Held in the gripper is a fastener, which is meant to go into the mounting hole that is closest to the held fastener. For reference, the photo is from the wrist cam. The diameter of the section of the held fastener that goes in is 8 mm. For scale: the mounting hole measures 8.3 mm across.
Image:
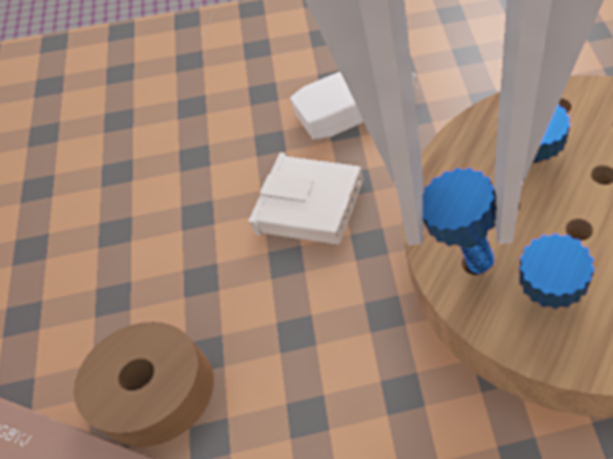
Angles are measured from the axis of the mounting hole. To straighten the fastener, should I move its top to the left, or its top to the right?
Top to the right
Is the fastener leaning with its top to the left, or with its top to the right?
Top to the left
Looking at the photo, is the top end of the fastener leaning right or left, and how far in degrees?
Left, 13°
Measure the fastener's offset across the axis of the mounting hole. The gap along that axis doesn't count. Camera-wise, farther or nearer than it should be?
Nearer
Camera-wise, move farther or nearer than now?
Farther
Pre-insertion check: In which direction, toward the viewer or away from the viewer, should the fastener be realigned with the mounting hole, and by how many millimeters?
Away from the viewer, 1.3 mm
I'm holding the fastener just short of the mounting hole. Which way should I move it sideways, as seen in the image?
Left.
